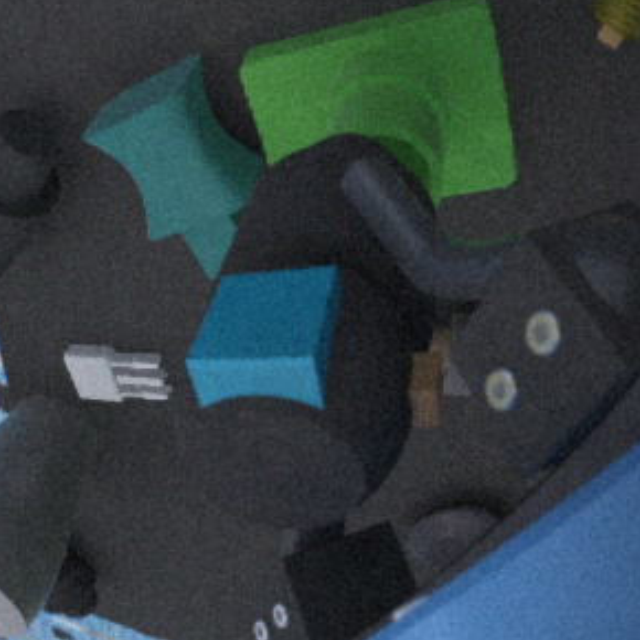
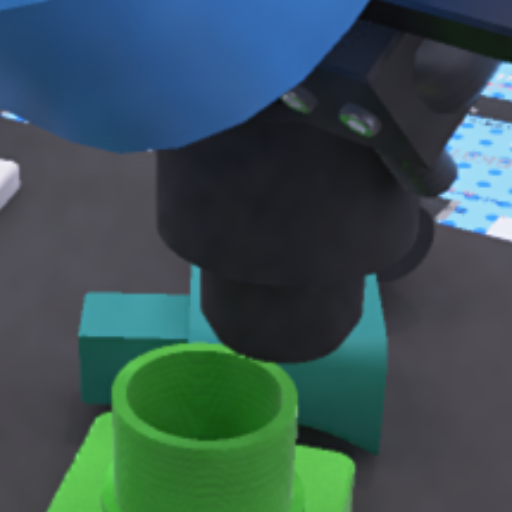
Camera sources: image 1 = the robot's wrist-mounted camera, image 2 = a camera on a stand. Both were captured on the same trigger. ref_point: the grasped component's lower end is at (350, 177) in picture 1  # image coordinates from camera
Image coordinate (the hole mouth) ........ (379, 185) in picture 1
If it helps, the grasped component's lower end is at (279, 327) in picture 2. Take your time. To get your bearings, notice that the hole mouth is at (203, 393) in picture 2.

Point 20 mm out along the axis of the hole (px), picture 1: (371, 244)
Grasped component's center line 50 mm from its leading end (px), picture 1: (306, 370)
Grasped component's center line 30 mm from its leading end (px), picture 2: (287, 144)
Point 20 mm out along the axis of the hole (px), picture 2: (205, 281)
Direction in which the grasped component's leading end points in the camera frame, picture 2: [0.08, 0.87, 0.48]
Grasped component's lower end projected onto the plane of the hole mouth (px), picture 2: (276, 393)
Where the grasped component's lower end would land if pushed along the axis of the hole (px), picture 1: (356, 144)
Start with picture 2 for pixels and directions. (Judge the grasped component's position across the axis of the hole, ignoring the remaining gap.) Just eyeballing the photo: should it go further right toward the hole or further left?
It should go further left.
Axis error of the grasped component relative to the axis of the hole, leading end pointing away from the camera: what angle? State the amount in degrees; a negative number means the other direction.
0
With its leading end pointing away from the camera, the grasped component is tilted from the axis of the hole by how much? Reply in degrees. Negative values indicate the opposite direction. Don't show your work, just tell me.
0
